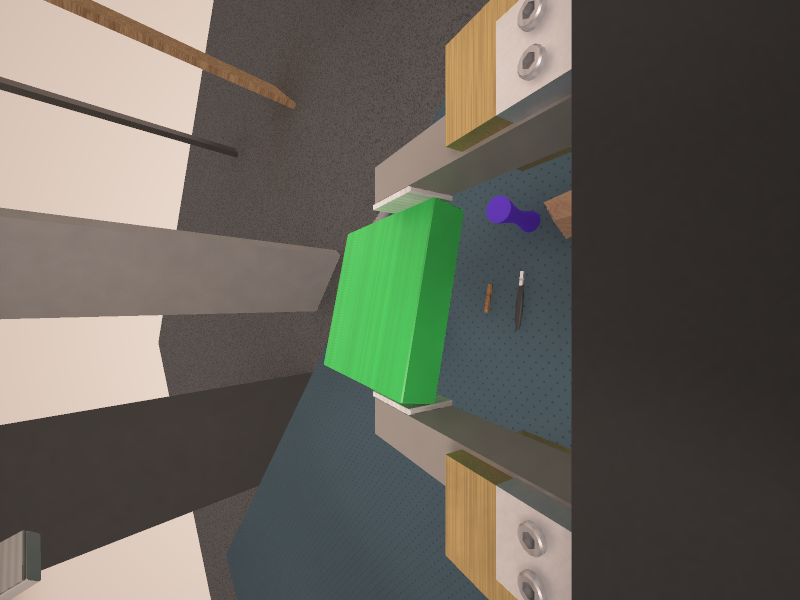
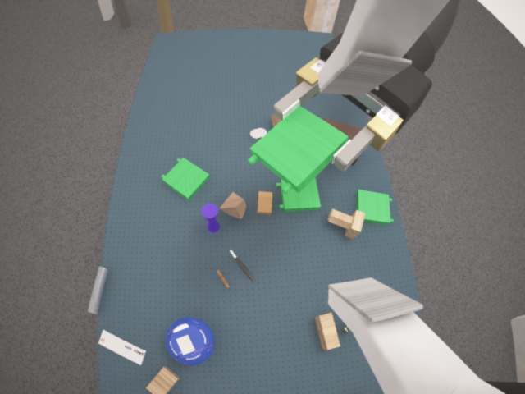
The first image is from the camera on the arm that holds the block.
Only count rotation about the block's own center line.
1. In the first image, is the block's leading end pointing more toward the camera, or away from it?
away
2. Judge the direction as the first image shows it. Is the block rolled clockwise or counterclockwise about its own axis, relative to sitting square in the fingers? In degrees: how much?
clockwise, 11°
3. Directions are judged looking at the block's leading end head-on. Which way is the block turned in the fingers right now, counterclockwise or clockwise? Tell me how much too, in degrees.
counterclockwise, 11°
